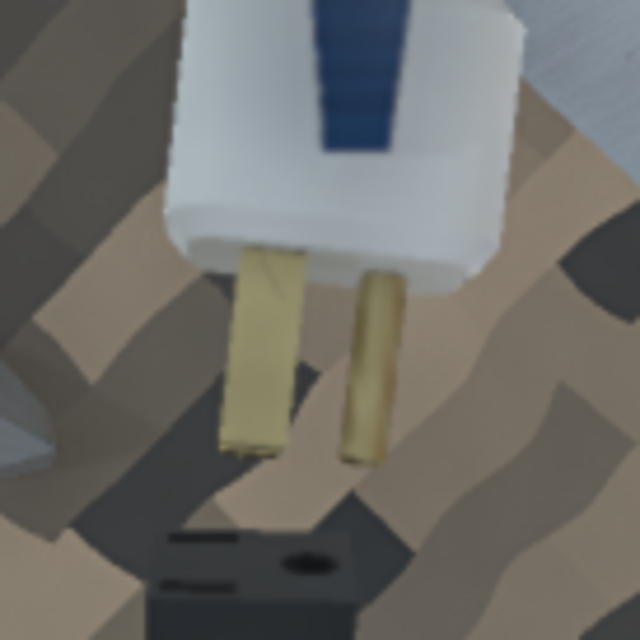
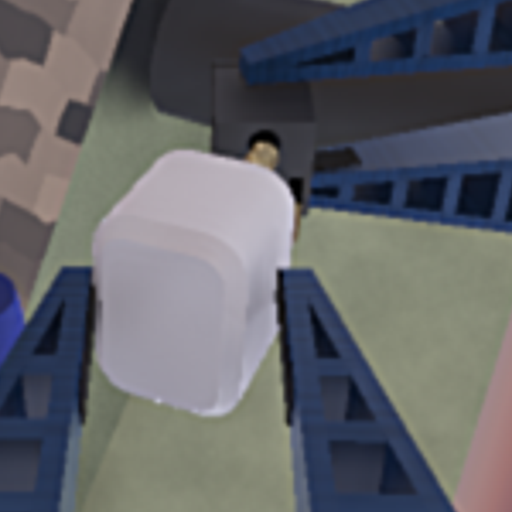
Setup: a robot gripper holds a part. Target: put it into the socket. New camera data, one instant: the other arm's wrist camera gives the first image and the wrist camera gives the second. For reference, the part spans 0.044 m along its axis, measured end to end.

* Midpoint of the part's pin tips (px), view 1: (302, 458)
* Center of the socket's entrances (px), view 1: (251, 562)
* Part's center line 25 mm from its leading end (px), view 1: (331, 205)
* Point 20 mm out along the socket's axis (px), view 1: (256, 371)
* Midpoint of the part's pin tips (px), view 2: (263, 184)
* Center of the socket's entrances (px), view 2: (262, 171)
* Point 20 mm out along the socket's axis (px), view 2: (268, 238)
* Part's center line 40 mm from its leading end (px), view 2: (171, 313)
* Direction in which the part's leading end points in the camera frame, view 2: [0.38, -0.49, 0.78]
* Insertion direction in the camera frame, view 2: [0.00, -0.61, 0.79]
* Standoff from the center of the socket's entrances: 11.1 mm
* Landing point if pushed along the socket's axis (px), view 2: (260, 149)
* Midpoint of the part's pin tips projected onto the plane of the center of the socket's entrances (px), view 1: (298, 561)
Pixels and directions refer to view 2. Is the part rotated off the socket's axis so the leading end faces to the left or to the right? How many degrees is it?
Right, 21°
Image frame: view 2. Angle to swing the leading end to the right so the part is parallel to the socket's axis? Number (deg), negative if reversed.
-21
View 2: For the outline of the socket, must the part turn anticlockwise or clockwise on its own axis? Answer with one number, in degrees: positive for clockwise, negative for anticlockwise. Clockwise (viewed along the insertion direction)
0
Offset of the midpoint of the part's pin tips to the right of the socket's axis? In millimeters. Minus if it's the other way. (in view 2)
0.0
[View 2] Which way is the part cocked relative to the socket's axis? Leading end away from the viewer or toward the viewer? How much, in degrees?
Away, 8°
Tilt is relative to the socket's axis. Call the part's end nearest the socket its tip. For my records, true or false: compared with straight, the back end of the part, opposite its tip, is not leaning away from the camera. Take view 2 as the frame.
True
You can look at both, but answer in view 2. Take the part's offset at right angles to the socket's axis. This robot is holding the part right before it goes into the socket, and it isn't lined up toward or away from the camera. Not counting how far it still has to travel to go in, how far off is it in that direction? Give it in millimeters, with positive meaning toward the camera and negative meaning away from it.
+4.8 mm
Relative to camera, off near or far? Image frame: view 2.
Near
